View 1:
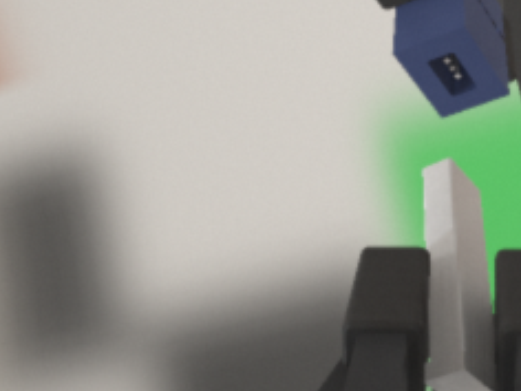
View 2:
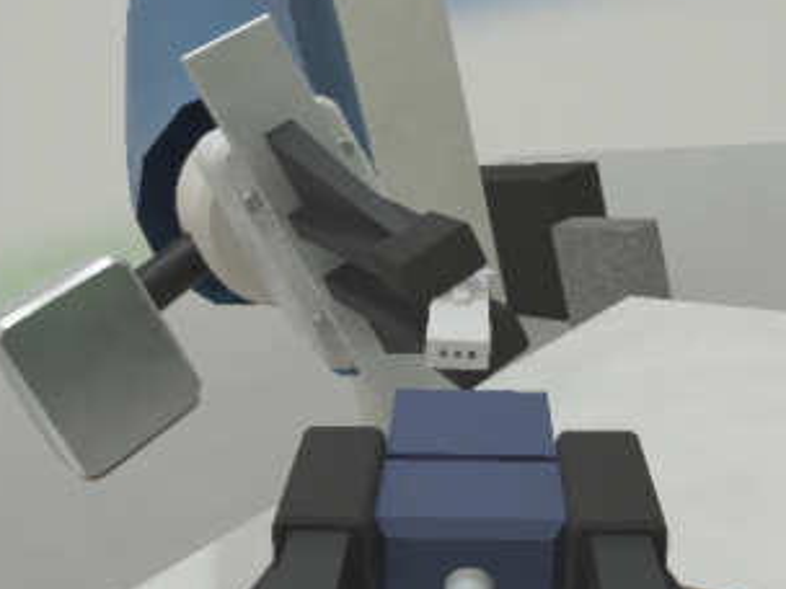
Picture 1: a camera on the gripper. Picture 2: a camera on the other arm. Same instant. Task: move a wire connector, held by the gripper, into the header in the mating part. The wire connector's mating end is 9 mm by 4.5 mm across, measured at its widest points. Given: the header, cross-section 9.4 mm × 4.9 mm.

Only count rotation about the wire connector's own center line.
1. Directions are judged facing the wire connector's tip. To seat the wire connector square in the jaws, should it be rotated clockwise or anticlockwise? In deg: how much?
anticlockwise, 29°
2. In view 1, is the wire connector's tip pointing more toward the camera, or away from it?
away
